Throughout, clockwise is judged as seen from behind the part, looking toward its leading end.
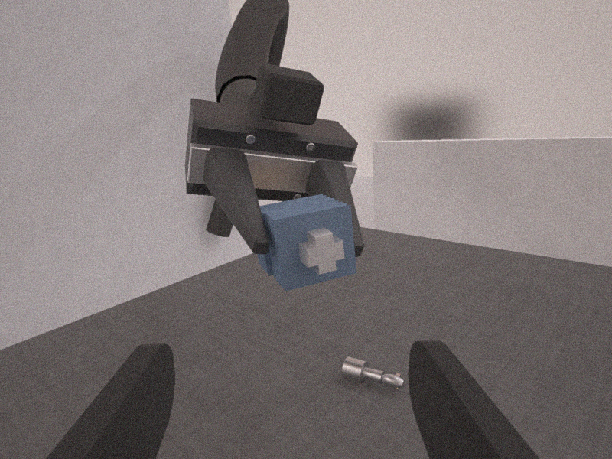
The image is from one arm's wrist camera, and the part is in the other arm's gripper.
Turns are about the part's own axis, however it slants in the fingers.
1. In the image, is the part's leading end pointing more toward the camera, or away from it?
Toward

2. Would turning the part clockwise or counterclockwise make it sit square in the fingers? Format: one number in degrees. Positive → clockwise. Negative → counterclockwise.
-14.7

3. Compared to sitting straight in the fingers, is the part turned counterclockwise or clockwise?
Clockwise
